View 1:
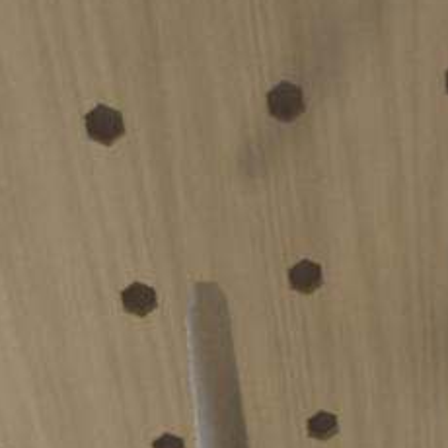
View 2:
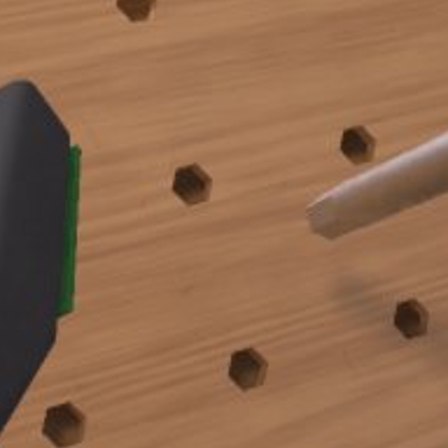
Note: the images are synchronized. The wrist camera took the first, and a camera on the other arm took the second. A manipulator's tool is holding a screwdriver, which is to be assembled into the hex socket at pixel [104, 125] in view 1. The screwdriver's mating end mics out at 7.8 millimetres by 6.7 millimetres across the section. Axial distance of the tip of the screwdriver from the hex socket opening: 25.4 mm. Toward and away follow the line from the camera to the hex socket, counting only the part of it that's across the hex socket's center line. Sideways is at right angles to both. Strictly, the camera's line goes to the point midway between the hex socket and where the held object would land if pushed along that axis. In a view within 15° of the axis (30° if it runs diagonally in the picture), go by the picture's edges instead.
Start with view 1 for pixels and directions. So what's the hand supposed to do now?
Roll the screwdriver 23° clockwise, as seen from its rear end. Move the screwdriver 16.8 mm left and 23.3 mm toward the camera. Then push it straight in.
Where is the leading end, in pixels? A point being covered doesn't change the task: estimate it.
(205, 298)
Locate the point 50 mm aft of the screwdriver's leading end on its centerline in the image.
(221, 432)
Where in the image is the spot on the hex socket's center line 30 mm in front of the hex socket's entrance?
(102, 180)
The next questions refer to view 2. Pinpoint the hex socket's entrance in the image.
(358, 145)
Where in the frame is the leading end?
(325, 217)
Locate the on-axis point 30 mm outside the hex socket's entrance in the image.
(441, 101)
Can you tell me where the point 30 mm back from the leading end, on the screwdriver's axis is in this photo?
(417, 176)
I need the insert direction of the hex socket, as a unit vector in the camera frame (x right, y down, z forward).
[-0.42, 0.16, 0.90]
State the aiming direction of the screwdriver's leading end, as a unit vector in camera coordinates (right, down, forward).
[-0.42, 0.16, 0.90]
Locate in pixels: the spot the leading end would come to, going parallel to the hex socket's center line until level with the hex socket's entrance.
(261, 246)
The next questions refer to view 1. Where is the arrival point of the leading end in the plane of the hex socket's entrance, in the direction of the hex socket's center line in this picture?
(199, 245)
